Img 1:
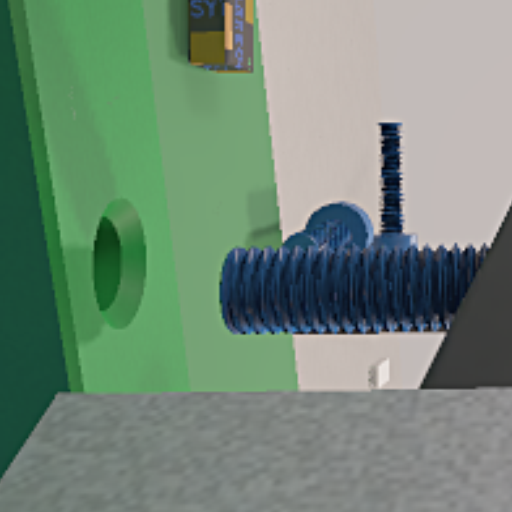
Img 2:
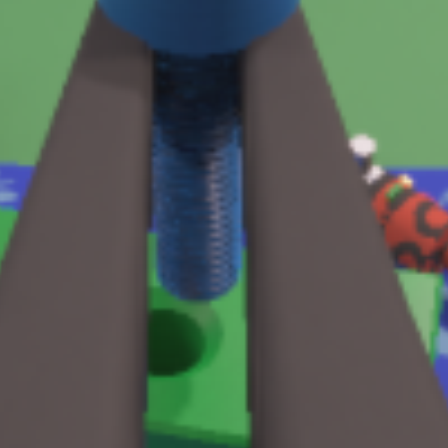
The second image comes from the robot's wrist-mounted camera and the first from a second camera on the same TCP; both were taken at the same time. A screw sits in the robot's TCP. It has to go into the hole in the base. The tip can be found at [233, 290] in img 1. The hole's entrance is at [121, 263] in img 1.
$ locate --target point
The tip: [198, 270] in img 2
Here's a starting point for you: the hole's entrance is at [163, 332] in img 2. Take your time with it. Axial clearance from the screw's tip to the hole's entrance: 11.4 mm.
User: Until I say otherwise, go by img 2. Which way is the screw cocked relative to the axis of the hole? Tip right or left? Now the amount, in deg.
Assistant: Right, 1 degree
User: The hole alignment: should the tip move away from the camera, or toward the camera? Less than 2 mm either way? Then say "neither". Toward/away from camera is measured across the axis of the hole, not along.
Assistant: neither
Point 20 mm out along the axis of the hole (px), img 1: [305, 262]
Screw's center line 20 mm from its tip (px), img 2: [198, 152]
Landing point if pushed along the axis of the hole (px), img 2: [197, 329]
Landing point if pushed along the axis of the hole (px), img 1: [130, 291]
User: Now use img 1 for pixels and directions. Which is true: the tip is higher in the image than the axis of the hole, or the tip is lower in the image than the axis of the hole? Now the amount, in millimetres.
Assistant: Lower, 3.1 mm
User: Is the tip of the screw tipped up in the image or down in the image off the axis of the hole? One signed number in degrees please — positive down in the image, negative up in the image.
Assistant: 0
